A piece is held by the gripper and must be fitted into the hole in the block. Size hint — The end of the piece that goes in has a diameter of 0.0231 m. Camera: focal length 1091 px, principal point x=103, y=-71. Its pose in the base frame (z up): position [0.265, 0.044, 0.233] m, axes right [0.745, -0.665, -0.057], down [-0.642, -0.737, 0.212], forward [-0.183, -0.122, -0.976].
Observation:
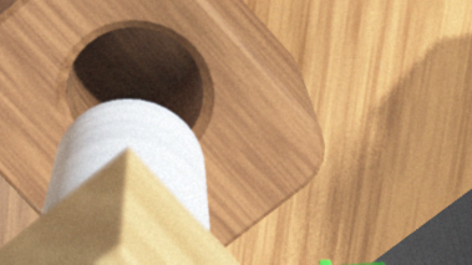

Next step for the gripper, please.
It's lined up and straight, so push it straight in.

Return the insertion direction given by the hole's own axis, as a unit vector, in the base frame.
[0.00, 0.00, -1.00]

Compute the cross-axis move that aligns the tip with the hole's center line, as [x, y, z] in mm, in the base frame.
[-0.1, 0.1, 0.0]

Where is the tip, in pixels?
x=129, y=170

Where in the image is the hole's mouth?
x=134, y=96

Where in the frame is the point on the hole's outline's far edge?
x=129, y=160

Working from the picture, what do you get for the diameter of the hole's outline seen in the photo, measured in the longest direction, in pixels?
139 px

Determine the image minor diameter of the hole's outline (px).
130 px

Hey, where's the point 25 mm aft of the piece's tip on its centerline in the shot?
x=122, y=252

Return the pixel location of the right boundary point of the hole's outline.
x=203, y=102

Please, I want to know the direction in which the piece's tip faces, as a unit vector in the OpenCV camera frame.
[0.06, -0.21, 0.98]

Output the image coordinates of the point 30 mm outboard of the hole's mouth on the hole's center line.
x=128, y=166

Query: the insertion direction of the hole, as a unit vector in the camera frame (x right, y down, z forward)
[0.06, -0.21, 0.98]

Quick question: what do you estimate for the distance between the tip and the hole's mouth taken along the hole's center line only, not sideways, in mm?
31.3 mm

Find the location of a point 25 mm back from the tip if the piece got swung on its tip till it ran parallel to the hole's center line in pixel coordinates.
x=122, y=251

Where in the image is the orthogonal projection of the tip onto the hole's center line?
x=128, y=170

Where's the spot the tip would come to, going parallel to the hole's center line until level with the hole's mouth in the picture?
x=134, y=96
